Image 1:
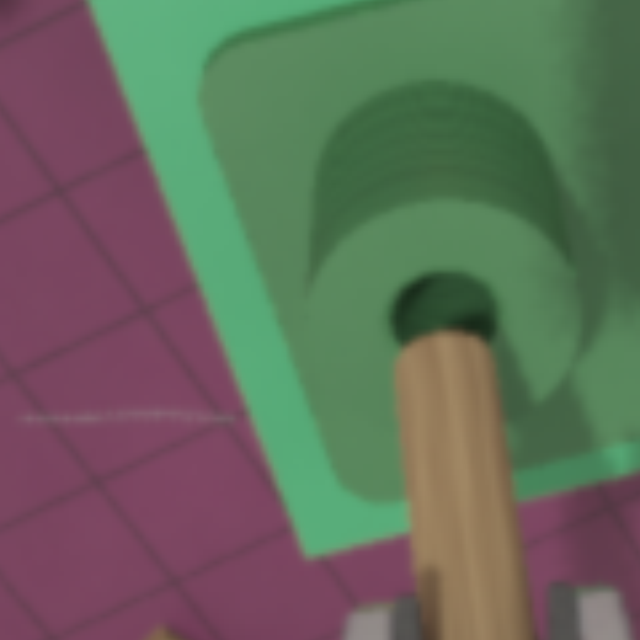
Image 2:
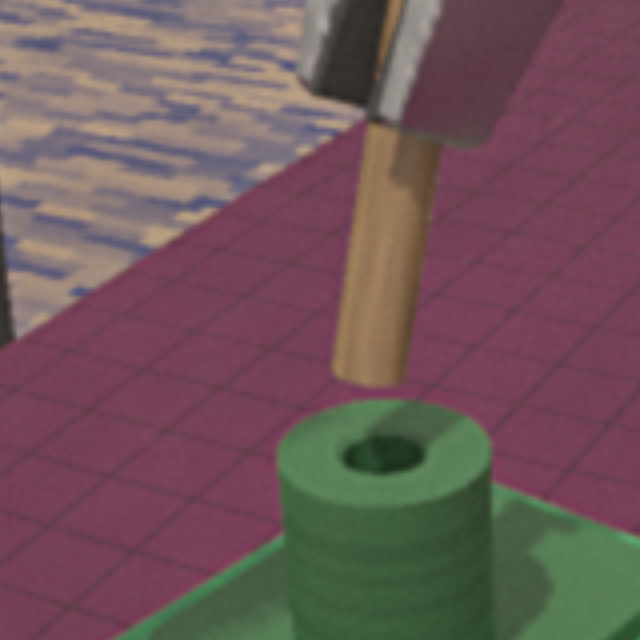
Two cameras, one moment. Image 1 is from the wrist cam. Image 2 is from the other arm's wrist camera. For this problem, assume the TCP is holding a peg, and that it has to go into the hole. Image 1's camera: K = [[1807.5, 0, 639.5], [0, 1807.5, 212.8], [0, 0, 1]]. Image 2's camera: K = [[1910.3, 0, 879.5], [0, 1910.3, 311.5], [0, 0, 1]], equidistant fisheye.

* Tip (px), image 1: [444, 368]
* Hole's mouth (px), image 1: [445, 323]
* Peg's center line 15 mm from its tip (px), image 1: [467, 544]
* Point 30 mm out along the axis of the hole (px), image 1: [464, 587]
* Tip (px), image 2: [368, 374]
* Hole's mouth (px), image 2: [383, 450]
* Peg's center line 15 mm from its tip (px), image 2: [393, 211]
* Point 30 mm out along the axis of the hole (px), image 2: [372, 142]
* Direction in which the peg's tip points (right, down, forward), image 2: [-0.21, 0.96, 0.20]
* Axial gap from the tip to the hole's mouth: 0.0084 m
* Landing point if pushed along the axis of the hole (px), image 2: [373, 456]
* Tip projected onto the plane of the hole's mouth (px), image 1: [440, 306]
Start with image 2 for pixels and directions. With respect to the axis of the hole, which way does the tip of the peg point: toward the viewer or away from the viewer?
Toward
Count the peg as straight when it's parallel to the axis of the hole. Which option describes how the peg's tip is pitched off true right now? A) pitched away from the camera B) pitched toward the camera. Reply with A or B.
B
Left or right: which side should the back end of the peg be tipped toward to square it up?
Left
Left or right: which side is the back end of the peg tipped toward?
Right
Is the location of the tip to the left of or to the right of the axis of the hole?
Left
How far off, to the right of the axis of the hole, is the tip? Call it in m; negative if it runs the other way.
-0.0010
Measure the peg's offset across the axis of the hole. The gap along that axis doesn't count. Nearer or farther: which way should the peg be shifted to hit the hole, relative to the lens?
Farther
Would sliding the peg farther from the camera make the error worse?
No
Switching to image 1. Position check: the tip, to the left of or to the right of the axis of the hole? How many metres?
Left, 0.0003 m
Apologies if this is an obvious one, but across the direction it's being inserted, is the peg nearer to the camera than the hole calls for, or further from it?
nearer
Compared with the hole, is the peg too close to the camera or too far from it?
Too close
